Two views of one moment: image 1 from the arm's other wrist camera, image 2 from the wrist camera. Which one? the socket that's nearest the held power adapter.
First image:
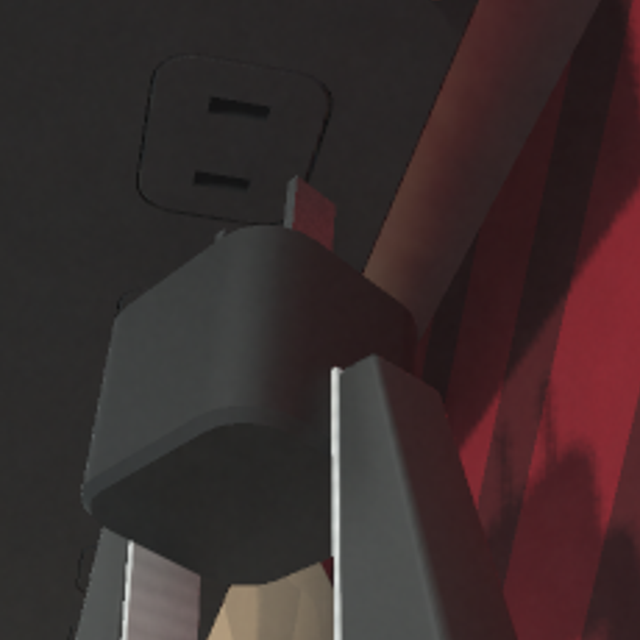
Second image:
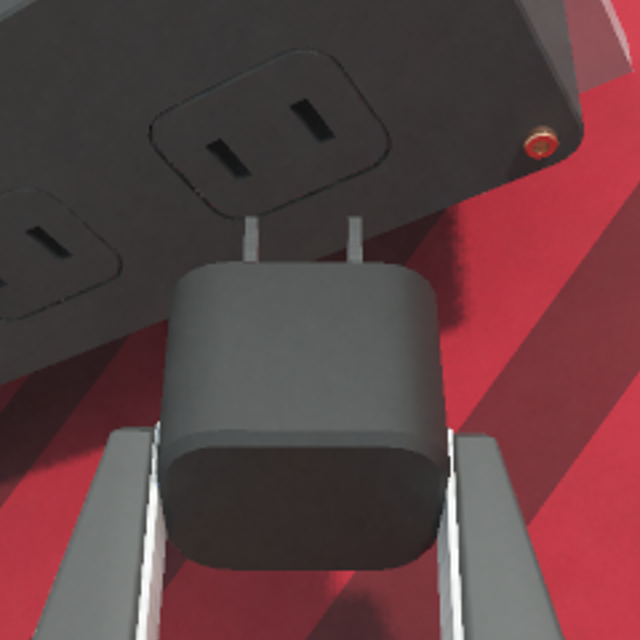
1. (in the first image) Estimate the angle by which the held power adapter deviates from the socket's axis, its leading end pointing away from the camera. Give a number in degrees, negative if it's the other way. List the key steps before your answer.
If it were straight, the held power adapter would be seen about 48° from end-on
It's seen about 45° from end-on
Its back end leans 48 - 45 = 3° nearer to the camera, so its leading end points further from the camera
Answer: 3

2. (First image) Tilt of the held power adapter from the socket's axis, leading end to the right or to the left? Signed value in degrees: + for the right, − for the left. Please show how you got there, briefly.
Leading end at (274, 218)
30 mm back along its center line: (253, 421)
If it were straight, that would be at (264, 430)
The difference has a component of 12.3 px to the left
At about 9.34 px/mm, that's 12.3 / 9.34 = 1.3 mm
Its back end leans asin(1.3 / 30) = 2° that way, so its leading end points to the right
Answer: 2

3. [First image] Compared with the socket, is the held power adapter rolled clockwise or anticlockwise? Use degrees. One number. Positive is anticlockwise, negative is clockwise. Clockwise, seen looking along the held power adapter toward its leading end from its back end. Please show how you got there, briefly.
Across its leading end, its midline runs from (255, 203) to (293, 231)
Matched to the socket, that would run from (249, 212) to (300, 223)
So it's rolled about 32° clockwise
Answer: -32

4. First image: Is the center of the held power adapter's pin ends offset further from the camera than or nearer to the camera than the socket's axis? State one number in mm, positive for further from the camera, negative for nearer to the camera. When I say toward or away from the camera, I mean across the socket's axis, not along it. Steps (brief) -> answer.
The first image: leading end at (274, 218), socket at (230, 147)
The second image: leading end at (302, 234), socket at (270, 141)
Let g be the gap along the axis, d the offset away from the first image's camera, and s the offset to the right in the first image
s ≈ 6.0 mm
In the first image it looks 7.7 mm out along the axis: 0.71 g + 0.71 d - 0.02 s = 7.7
In the second image it looks 4.5 mm across the axis (right is positive): -0.74 d + 0.67 s = 4.5
Solving: g = 11.7 mm, d = -0.6 mm
Answer: -0.6
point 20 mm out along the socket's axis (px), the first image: (221, 272)
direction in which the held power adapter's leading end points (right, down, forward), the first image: [0.09, -0.84, 0.54]
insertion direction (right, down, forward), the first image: [0.05, -0.87, 0.50]
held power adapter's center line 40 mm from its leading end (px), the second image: (302, 502)
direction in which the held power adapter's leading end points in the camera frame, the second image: [0.00, -0.83, 0.56]
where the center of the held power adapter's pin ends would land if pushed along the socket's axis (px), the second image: (303, 166)
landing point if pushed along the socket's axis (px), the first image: (278, 146)
